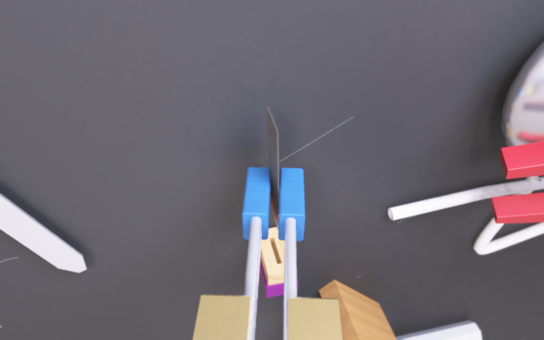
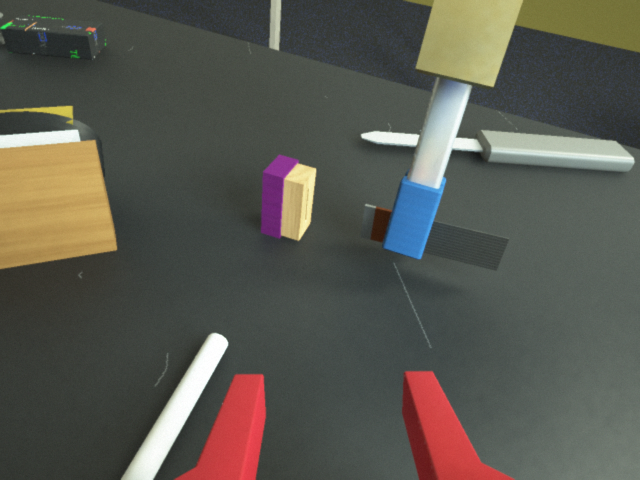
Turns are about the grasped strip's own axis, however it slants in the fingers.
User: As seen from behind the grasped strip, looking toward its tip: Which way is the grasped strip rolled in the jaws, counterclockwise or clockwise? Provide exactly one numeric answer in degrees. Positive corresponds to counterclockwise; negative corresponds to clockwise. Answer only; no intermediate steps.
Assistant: 15
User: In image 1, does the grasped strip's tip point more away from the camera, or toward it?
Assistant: Away
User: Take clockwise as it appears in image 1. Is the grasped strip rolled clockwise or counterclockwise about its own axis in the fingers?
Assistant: Counterclockwise
